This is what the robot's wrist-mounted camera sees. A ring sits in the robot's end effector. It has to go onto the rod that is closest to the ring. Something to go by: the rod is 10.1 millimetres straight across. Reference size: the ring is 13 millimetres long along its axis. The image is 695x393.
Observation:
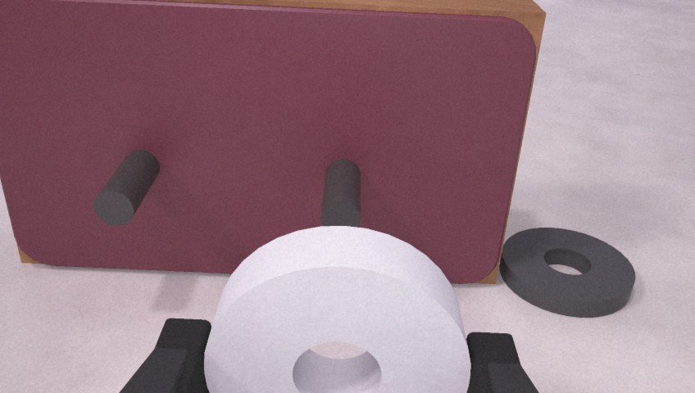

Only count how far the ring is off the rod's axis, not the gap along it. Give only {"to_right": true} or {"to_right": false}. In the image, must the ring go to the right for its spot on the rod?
{"to_right": false}

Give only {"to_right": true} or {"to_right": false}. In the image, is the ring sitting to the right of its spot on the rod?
{"to_right": true}
